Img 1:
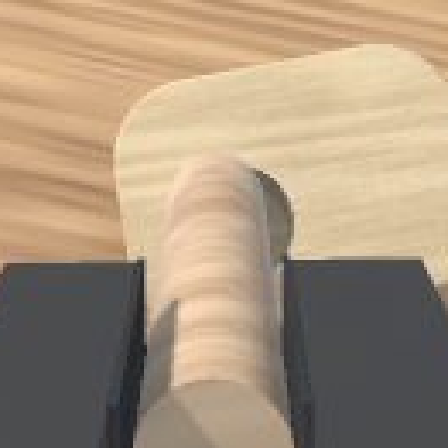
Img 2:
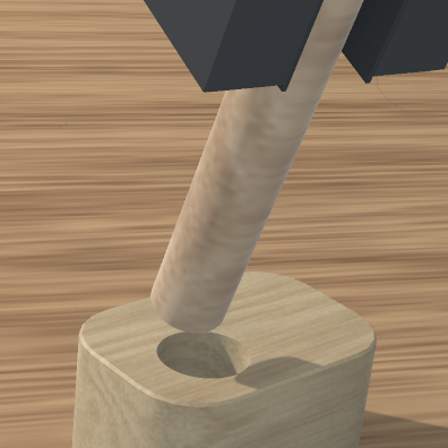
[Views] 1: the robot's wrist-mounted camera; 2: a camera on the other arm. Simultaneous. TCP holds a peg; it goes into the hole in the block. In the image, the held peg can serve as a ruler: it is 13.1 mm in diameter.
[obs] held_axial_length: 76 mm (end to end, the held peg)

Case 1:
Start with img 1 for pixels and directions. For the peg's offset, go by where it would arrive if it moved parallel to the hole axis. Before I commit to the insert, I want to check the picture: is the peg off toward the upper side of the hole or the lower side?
It's off toward the upper side in the picture.
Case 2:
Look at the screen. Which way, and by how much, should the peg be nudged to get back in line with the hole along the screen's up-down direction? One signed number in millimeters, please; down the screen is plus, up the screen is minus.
+2.0 mm
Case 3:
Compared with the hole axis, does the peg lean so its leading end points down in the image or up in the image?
up
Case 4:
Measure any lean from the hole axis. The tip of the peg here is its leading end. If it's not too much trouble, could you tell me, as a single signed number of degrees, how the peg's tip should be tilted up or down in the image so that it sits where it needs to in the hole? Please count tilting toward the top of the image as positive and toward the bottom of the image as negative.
-21.8°
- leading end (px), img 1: (216, 201)
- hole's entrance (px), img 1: (237, 223)
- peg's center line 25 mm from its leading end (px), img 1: (215, 259)
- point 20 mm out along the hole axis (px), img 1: (238, 207)
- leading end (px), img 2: (188, 303)
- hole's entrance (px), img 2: (203, 354)
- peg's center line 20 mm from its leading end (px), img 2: (221, 220)
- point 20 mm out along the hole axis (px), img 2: (215, 248)
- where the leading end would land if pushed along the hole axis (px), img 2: (183, 351)
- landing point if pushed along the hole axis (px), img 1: (217, 209)
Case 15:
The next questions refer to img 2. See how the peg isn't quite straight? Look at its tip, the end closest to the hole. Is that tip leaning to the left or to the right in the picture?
Left
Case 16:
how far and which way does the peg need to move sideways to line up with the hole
3.5 mm right
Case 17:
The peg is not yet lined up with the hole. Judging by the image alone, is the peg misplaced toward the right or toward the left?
Toward the left
